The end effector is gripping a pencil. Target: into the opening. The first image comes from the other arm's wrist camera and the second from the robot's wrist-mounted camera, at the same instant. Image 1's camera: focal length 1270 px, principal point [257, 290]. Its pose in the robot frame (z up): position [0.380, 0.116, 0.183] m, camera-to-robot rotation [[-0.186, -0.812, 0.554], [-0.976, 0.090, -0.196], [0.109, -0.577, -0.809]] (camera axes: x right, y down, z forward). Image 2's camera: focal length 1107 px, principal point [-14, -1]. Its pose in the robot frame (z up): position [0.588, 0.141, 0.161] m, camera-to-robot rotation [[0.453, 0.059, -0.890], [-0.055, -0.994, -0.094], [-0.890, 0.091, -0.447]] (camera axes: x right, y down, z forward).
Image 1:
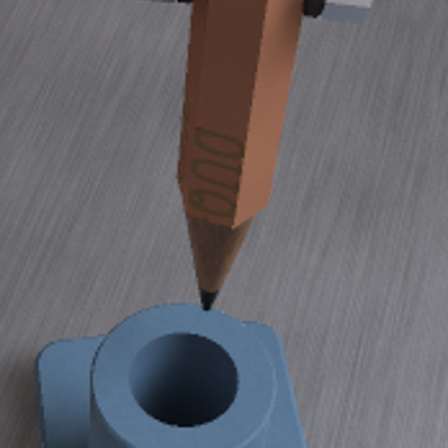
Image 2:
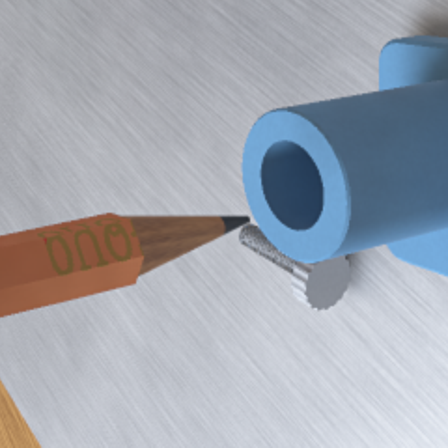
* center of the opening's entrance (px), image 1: [184, 378]
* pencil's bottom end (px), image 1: [206, 307]
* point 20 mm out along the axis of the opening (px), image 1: [195, 285]
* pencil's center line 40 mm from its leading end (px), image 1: [239, 66]
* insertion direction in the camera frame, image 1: [-0.11, 0.58, 0.81]
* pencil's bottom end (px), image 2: [247, 219]
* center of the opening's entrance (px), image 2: [291, 185]
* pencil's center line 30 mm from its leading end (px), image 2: [70, 259]
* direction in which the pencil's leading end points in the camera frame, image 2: [0.89, -0.09, 0.45]
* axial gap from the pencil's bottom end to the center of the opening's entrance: 11 mm
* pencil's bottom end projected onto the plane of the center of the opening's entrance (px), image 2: [305, 205]
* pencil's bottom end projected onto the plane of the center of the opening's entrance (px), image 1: [200, 357]
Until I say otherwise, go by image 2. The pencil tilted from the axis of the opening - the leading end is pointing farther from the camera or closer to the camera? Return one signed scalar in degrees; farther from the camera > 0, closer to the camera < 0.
0
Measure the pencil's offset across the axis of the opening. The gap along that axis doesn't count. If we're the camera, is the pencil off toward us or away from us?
toward us
